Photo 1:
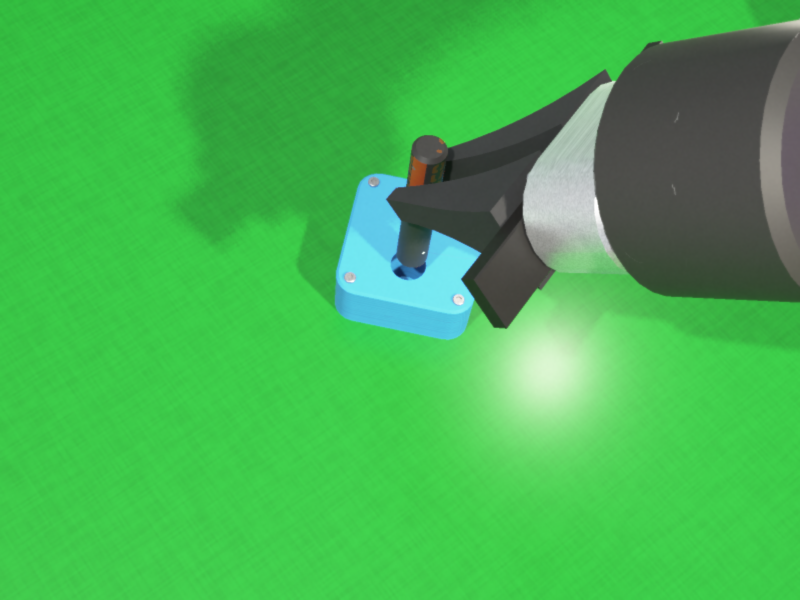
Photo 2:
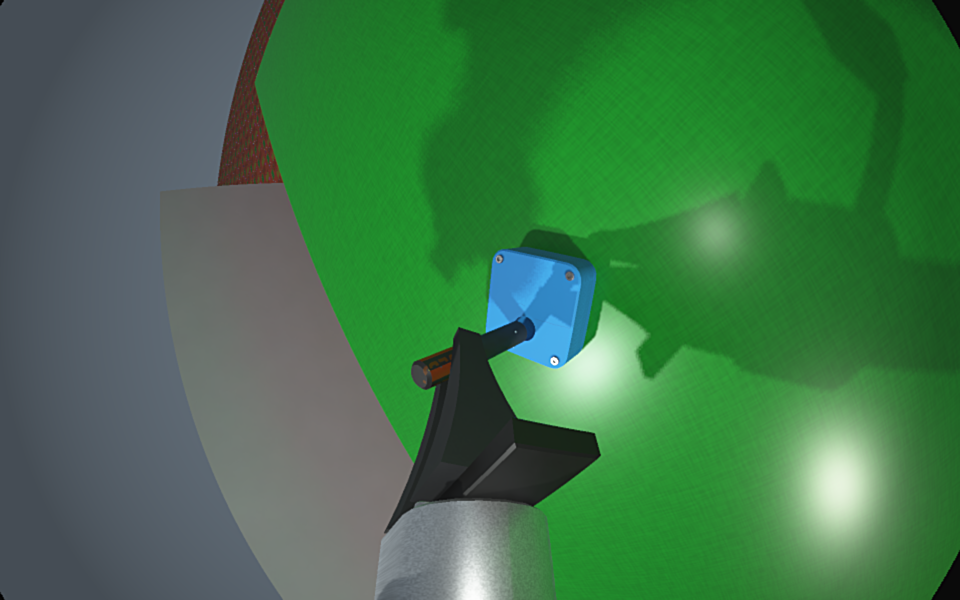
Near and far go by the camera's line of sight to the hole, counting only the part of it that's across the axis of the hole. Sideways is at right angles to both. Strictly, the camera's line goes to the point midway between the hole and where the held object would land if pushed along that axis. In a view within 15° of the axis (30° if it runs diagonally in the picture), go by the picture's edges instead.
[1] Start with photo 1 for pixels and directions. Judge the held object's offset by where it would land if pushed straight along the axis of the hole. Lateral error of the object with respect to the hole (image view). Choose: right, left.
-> Right

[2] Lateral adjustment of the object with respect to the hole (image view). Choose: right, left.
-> Left
